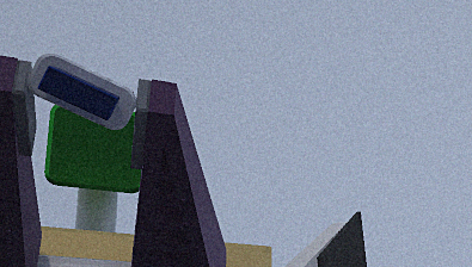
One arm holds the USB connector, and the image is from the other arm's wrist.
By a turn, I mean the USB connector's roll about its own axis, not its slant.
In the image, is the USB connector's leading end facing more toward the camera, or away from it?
Toward
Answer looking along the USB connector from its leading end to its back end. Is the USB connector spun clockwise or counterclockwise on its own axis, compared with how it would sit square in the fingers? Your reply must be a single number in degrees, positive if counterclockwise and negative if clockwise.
-19
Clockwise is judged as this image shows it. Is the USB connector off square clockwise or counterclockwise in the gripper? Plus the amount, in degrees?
Clockwise, 19°
